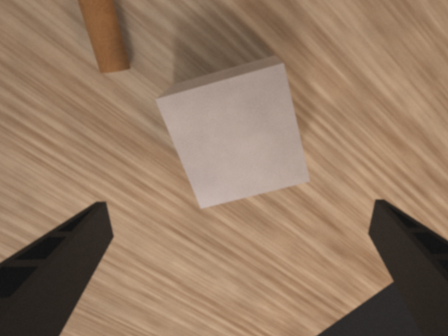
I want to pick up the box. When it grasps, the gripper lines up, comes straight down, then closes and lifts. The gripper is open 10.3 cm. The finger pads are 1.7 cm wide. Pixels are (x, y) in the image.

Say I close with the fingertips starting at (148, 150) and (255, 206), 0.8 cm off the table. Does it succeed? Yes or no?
No
